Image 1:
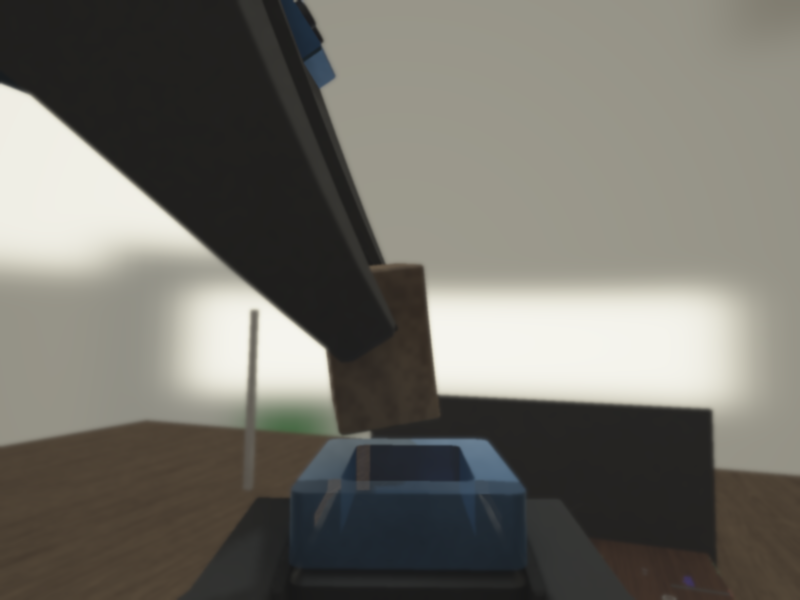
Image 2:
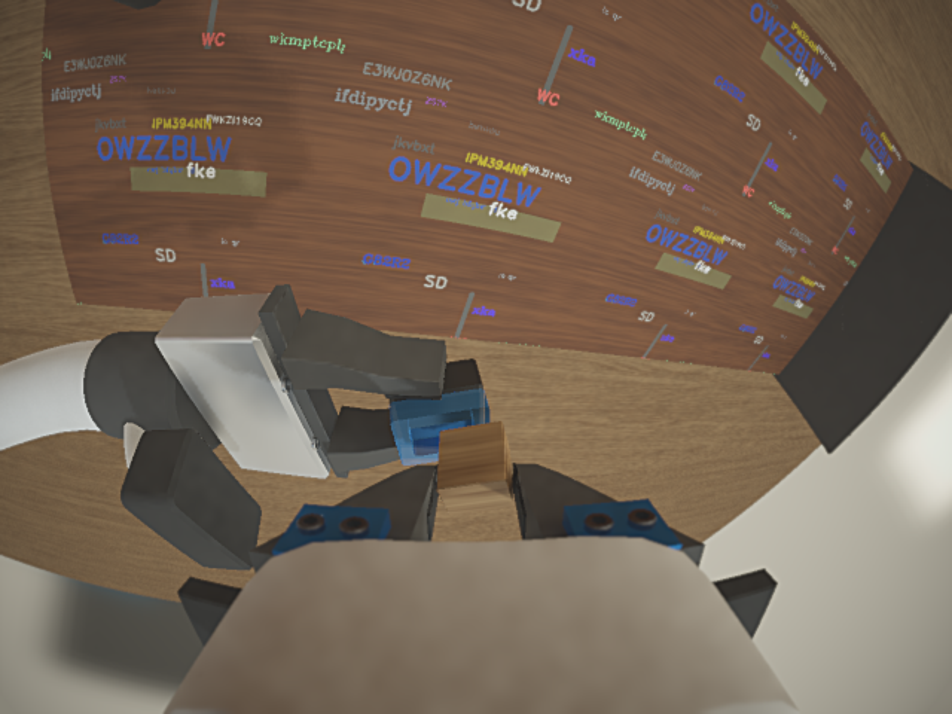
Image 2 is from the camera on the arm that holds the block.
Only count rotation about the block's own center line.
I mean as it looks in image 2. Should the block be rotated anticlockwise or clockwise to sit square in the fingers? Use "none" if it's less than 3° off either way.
clockwise
